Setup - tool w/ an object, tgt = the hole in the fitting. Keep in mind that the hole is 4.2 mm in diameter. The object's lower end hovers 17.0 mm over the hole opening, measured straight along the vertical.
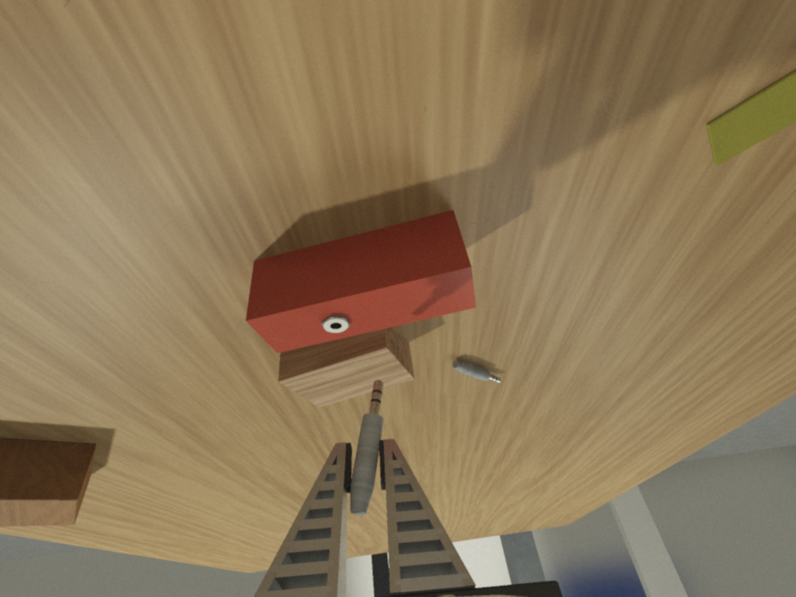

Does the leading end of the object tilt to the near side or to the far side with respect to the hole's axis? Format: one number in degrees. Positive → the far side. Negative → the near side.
5
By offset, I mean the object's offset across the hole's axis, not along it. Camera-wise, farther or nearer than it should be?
Farther
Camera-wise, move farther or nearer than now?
Nearer
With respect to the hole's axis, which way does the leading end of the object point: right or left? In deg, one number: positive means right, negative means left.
13
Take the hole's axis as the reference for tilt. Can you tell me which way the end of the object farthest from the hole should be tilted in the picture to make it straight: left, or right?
Right
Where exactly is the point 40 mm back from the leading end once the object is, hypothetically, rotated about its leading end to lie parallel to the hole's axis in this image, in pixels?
[391, 504]
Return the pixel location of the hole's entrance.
[335, 325]
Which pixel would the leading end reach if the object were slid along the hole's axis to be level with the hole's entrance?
[374, 341]
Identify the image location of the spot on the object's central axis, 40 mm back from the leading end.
[359, 502]
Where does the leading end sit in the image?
[378, 381]
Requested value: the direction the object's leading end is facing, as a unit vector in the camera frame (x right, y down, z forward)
[0.11, -0.73, 0.68]
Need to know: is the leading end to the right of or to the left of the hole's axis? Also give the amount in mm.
right, 14 mm
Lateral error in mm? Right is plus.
14 mm
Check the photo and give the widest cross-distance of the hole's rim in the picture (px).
12 px
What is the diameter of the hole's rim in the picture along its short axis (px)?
7 px
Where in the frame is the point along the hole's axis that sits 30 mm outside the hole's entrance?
[338, 405]
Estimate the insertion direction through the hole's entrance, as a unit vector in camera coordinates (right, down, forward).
[-0.12, -0.78, 0.61]
